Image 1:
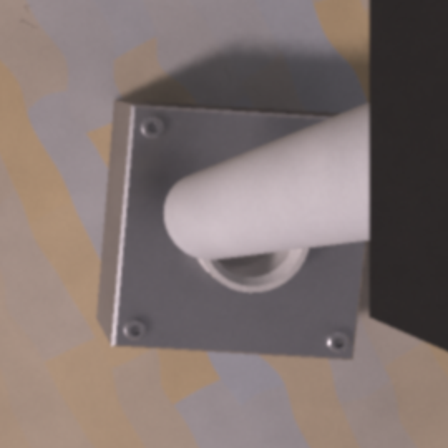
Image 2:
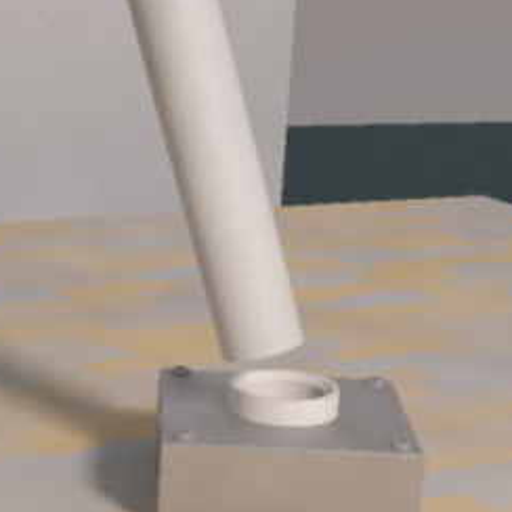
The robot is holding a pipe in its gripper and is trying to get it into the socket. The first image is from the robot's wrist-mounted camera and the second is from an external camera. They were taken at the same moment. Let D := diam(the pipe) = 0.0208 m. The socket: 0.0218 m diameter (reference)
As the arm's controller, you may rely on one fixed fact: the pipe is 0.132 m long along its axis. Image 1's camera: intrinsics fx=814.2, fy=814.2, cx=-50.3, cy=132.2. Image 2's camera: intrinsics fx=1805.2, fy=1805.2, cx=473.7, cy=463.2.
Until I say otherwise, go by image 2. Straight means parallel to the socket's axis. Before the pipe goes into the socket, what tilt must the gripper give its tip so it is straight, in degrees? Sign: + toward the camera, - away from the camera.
-3°
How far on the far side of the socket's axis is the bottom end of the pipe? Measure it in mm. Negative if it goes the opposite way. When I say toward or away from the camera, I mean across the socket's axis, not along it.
-18
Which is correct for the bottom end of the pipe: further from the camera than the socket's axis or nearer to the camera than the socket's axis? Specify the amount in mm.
18 mm nearer
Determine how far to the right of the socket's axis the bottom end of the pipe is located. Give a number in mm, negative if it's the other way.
-6
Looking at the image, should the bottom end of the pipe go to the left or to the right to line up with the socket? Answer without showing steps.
Right
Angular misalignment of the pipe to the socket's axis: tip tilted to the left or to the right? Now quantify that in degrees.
18° right
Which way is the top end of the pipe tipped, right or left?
It's tipped left.
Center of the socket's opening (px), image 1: [254, 238]
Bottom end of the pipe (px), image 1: [206, 215]
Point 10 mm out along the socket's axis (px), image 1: [269, 247]
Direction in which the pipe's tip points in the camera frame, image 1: [-0.09, 0.20, 0.98]
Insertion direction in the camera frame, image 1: [0.00, -0.10, 0.99]
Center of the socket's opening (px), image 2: [285, 384]
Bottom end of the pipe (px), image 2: [263, 348]
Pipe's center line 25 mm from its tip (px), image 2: [238, 252]
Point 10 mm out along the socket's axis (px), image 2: [287, 348]
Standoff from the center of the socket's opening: 14 mm
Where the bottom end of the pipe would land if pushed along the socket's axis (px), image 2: [259, 403]
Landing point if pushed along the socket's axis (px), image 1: [188, 204]
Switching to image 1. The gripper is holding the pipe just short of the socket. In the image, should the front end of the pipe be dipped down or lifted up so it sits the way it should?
up
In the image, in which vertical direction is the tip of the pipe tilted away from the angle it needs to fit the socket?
Down
